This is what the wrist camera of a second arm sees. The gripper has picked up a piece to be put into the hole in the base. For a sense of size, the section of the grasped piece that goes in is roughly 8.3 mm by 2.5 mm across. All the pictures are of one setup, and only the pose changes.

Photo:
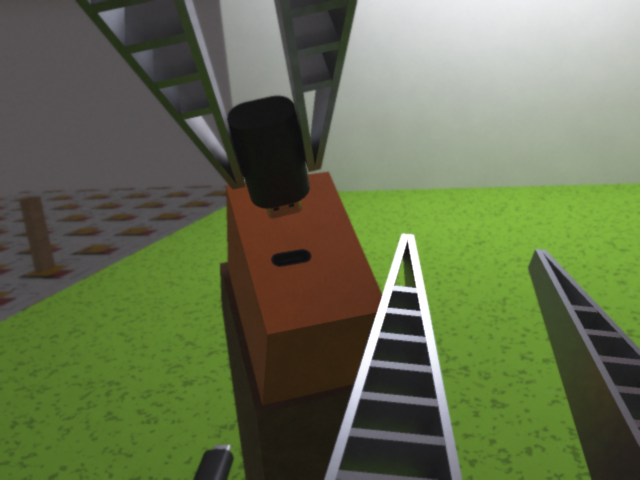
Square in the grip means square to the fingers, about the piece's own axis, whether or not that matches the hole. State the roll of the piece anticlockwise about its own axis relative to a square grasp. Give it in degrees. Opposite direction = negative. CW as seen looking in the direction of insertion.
0
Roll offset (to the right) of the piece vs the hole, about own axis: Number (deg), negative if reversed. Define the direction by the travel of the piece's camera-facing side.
-5
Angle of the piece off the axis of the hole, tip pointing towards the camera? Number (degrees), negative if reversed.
-4
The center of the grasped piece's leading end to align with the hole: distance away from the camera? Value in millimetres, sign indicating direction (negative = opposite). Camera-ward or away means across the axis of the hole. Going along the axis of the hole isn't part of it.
-6

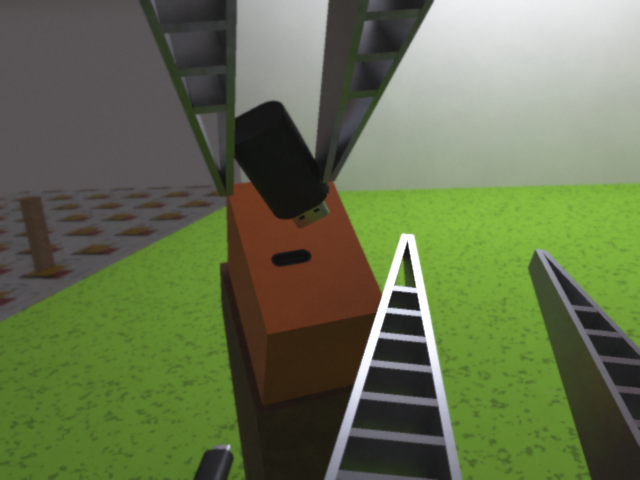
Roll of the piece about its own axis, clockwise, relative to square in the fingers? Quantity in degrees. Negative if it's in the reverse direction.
1
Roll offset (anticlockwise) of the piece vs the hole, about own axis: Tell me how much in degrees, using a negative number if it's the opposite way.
0
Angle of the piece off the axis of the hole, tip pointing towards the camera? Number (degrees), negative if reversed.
-5
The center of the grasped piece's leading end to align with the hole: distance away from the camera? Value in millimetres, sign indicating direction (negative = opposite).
-2
